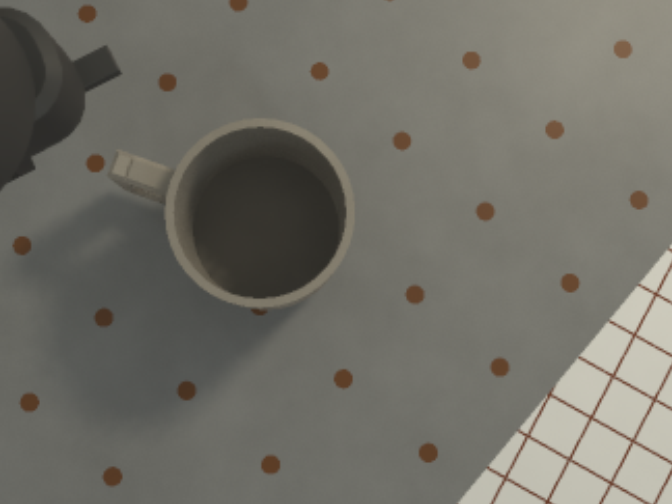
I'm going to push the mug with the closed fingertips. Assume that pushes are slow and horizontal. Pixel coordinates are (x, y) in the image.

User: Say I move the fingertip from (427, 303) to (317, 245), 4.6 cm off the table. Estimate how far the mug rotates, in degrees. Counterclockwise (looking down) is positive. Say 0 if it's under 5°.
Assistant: 0
